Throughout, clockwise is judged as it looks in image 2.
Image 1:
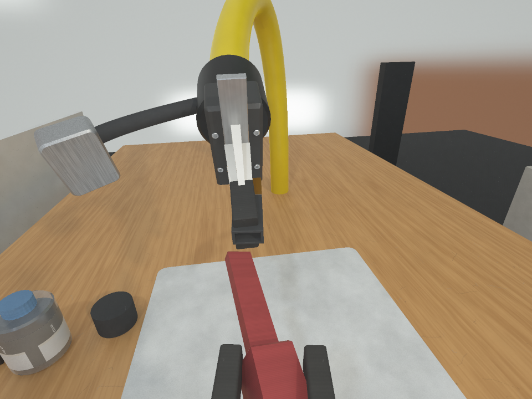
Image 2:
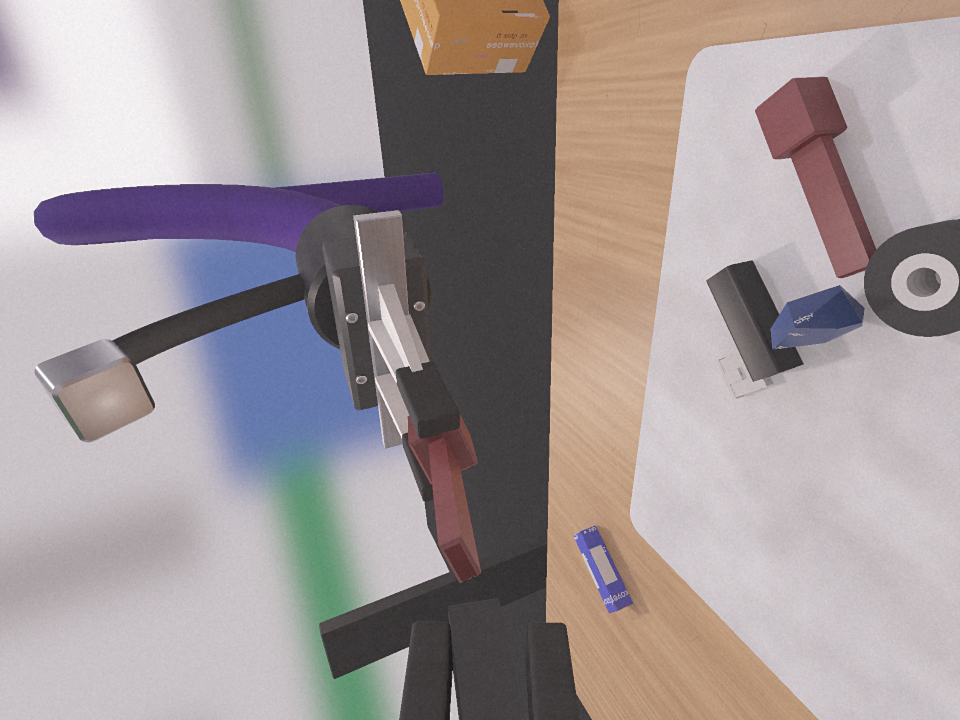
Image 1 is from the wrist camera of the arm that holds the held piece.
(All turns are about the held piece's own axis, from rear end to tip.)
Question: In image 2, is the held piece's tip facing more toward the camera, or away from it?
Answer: toward
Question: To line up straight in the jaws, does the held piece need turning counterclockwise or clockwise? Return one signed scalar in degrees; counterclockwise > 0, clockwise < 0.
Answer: -22
